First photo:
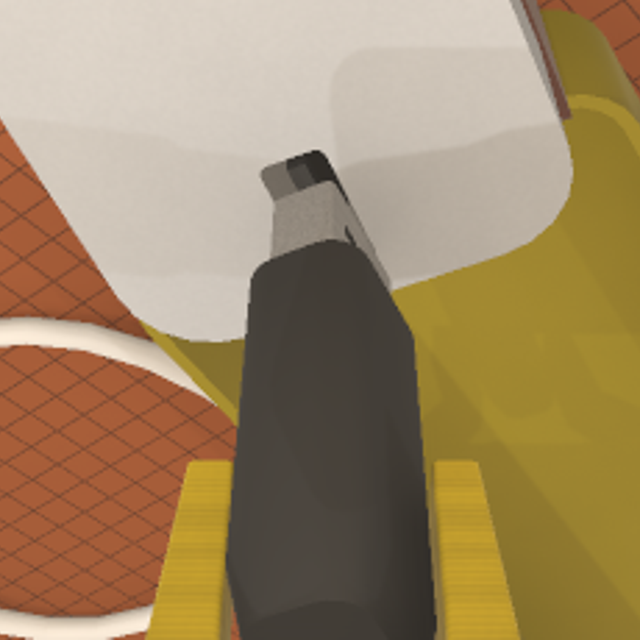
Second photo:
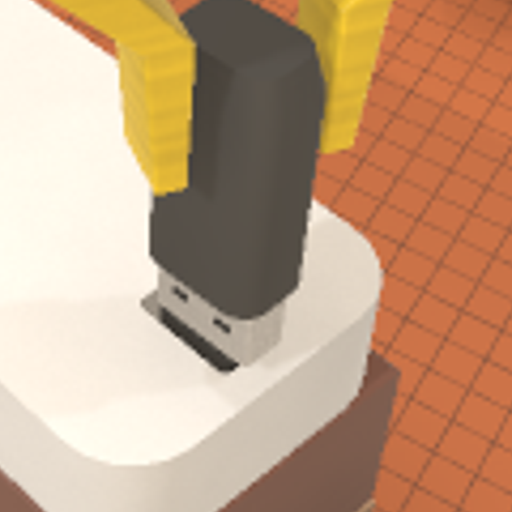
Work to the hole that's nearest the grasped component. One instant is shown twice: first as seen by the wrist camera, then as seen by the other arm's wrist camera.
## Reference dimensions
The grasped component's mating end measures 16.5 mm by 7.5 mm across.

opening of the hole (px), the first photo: x=319, y=215
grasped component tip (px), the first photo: x=333, y=242
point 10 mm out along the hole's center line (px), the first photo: x=318, y=274
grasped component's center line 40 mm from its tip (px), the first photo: x=333, y=557
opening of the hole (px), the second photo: x=200, y=323
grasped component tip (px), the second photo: x=218, y=320
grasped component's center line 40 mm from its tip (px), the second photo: x=238, y=98
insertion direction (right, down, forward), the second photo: [0.04, 0.73, 0.68]
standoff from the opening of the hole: 2.4 mm
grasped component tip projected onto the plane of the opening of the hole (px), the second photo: x=217, y=331
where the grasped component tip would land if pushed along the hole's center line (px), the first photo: x=333, y=228
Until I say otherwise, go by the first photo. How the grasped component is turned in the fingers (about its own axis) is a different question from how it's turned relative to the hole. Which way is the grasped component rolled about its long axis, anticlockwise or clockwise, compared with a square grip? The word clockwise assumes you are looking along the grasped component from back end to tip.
anticlockwise
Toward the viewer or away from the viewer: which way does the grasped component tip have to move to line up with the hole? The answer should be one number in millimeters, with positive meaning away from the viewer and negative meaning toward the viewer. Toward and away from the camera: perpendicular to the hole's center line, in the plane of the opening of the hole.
-1.9
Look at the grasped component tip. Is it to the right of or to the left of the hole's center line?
right
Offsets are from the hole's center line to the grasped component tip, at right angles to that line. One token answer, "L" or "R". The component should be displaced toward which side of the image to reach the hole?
L
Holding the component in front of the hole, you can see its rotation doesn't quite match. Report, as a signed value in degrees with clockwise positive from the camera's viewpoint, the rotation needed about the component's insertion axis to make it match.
+2.1 degrees
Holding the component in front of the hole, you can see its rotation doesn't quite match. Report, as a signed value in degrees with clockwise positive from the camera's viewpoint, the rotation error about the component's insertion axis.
-2.1 degrees
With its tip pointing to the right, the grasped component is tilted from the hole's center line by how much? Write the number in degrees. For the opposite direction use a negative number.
0.0
